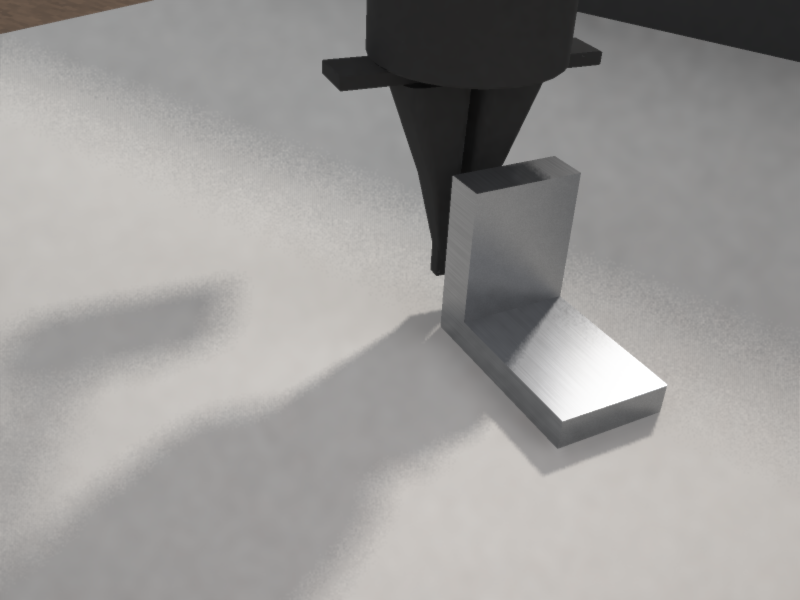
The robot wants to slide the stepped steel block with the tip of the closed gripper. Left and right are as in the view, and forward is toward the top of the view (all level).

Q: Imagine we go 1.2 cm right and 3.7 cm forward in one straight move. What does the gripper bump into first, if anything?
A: Nothing
